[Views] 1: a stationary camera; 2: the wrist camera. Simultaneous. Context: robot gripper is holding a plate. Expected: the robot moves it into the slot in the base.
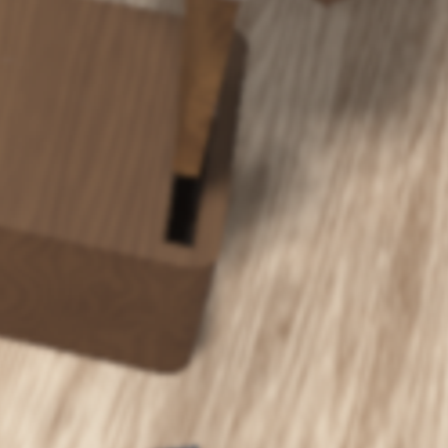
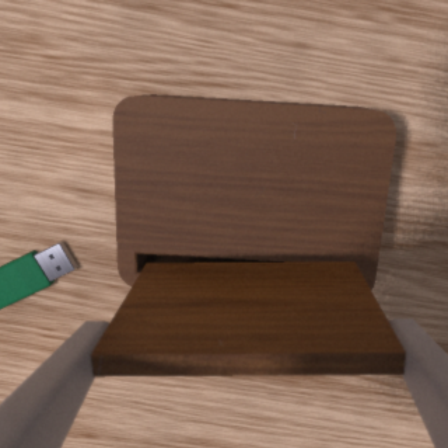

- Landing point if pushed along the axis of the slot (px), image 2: (250, 258)
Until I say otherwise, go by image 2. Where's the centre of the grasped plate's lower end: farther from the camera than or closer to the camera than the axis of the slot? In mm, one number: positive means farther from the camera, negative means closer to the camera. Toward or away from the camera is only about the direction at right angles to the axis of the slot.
-4.2
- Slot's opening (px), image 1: (194, 146)
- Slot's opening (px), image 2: (234, 268)
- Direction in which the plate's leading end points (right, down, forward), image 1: [-0.07, 0.77, 0.63]
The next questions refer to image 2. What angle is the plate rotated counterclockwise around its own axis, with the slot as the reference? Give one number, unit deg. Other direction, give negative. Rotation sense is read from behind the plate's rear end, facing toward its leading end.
4
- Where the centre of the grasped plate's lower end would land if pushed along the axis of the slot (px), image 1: (179, 128)
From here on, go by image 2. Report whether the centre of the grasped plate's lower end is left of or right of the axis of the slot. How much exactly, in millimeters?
5.3 mm right
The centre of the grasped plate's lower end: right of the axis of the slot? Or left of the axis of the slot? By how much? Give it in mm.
5.3 mm right
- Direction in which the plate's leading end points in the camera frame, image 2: [0.01, -0.39, 0.92]
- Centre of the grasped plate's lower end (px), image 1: (191, 79)
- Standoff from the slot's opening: 14.5 mm
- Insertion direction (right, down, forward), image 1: [-0.07, 0.77, 0.63]
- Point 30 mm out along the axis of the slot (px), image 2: (231, 297)
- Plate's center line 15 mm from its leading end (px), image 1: (203, 28)
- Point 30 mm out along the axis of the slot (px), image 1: (219, 43)
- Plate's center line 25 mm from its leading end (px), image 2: (249, 295)
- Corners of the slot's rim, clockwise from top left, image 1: (195, 55), (222, 61), (194, 247), (163, 240)
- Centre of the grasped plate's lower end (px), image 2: (250, 270)
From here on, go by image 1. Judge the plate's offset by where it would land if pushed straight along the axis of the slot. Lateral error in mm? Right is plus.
-4.3 mm
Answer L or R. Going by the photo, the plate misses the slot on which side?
L
